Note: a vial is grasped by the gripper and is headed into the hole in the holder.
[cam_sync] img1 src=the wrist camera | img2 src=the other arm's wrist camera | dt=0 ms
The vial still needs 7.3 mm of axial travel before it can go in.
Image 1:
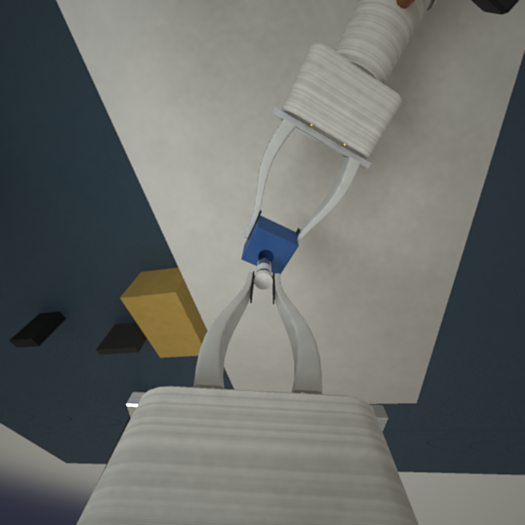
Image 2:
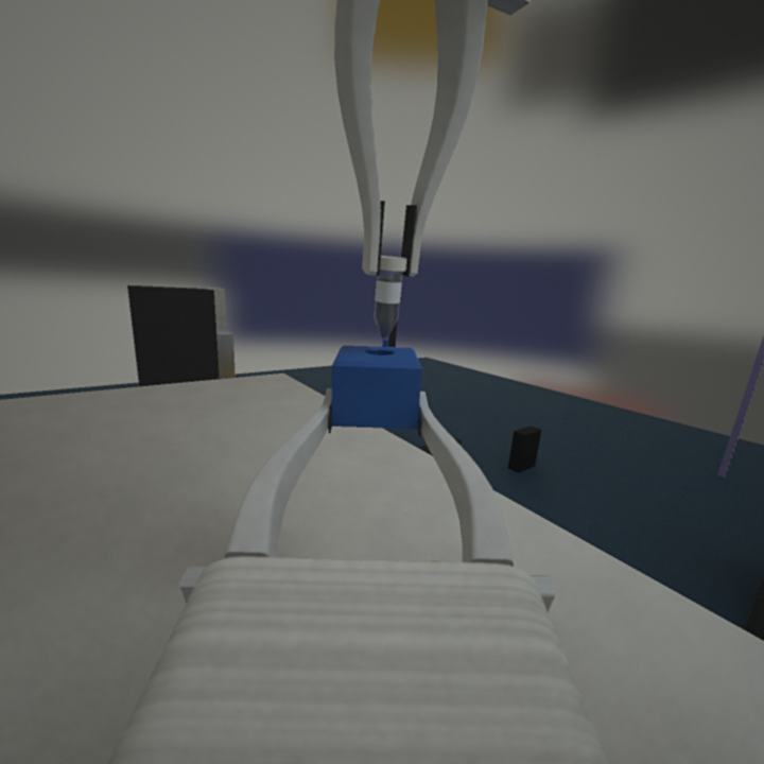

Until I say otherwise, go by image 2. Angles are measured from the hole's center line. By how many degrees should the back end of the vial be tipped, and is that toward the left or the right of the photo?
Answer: 3°, toward the left.

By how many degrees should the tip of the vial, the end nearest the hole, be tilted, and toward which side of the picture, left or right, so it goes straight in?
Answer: 3° to the right

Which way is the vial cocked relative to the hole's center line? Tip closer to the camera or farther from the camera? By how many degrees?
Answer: farther, 5°

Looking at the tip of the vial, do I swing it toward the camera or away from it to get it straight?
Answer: Toward

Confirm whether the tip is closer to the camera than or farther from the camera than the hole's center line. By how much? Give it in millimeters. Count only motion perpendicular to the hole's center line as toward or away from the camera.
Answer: closer, 0.6 mm

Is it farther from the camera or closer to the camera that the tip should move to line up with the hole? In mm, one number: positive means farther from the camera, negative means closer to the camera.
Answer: 0.6

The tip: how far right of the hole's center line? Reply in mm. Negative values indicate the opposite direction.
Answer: 1.8
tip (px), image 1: (264, 259)
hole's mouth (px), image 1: (265, 257)
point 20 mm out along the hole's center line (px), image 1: (265, 268)
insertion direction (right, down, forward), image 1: [0.03, -0.52, 0.85]
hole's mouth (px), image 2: (380, 351)
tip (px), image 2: (384, 338)
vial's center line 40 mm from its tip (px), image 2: (390, 261)
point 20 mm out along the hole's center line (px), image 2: (381, 314)
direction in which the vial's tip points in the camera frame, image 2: [-0.08, 0.92, 0.39]
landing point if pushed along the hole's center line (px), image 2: (383, 352)
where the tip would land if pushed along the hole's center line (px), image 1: (264, 255)

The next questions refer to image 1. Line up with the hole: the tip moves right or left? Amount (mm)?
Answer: right, 1.4 mm

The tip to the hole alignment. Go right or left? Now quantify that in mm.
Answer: right, 1.4 mm
